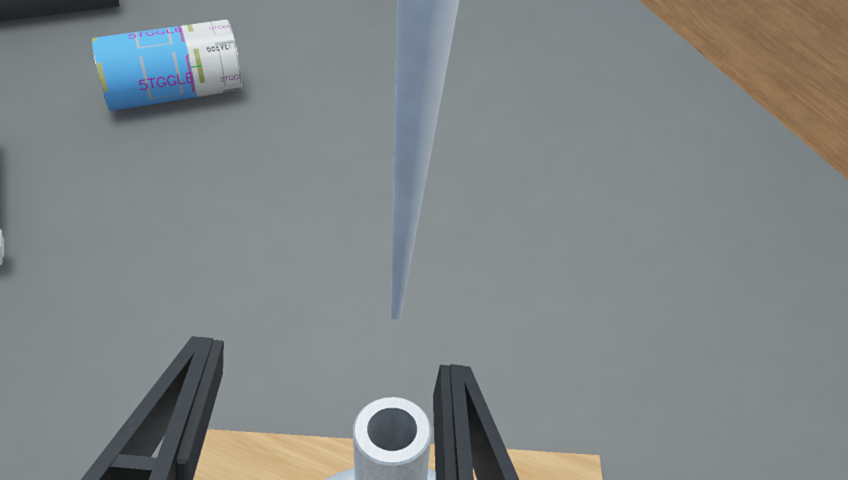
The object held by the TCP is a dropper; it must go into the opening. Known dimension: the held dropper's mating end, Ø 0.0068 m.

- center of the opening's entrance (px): [392, 428]
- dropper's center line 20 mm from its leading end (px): [408, 193]
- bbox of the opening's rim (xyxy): [366, 407, 417, 451]
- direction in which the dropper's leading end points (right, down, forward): [-0.09, 0.77, 0.64]
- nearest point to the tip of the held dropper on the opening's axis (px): [395, 292]
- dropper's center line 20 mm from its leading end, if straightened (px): [398, 201]
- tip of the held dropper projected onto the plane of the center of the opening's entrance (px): [392, 450]

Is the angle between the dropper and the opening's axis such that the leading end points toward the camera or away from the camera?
toward

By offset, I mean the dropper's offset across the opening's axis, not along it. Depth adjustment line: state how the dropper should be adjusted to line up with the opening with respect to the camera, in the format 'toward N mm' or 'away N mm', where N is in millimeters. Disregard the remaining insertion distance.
away 4 mm

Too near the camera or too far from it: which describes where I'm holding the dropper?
Too near the camera.

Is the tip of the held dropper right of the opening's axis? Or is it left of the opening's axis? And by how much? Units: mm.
0 mm

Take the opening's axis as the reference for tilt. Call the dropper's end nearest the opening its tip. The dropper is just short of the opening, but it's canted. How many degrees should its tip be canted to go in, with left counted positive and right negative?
-3.1°

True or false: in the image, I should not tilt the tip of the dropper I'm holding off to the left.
True
